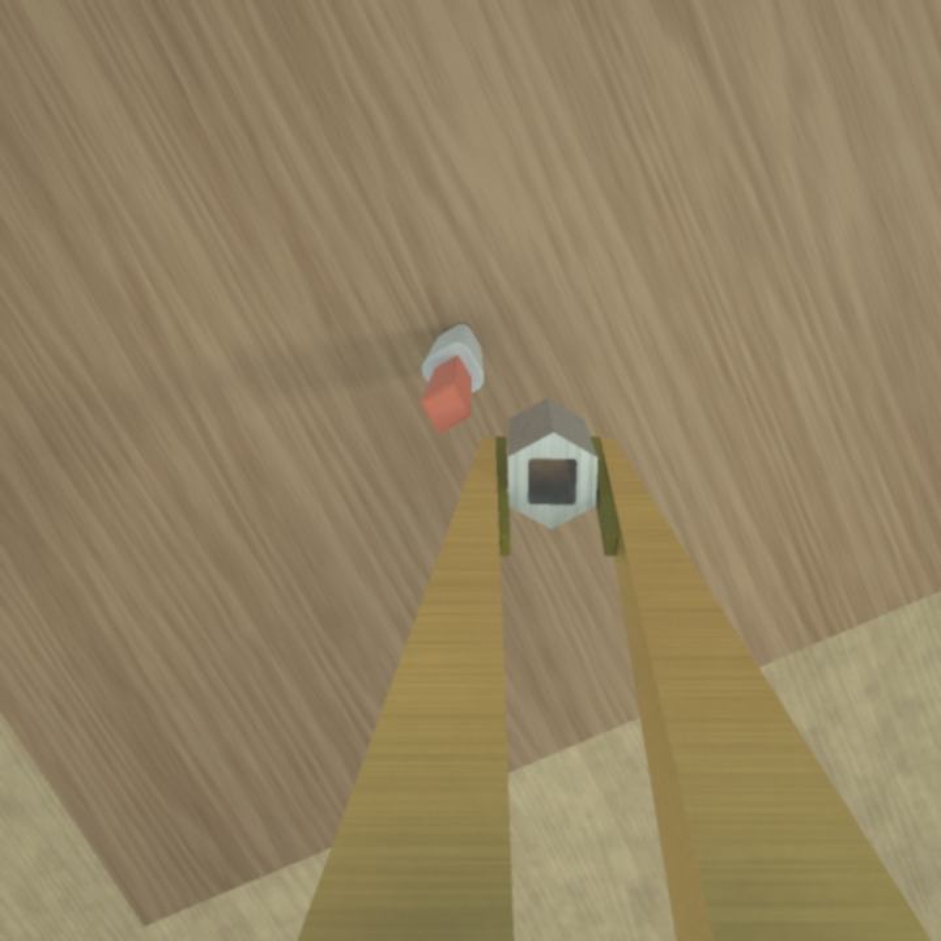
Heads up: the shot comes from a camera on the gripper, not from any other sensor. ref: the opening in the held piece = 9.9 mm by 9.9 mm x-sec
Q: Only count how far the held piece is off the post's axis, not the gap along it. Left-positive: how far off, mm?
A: -24.3 mm
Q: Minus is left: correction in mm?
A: -24.3 mm
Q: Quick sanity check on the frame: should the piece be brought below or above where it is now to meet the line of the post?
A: Above
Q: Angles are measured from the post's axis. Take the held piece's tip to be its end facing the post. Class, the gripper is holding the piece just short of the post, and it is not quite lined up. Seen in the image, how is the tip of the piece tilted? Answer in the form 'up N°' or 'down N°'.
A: up 3.5°
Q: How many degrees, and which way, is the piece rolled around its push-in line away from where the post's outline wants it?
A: 30.5° clockwise.
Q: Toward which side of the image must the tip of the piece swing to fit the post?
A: Left
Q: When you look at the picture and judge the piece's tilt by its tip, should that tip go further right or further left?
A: The tip should go further left.
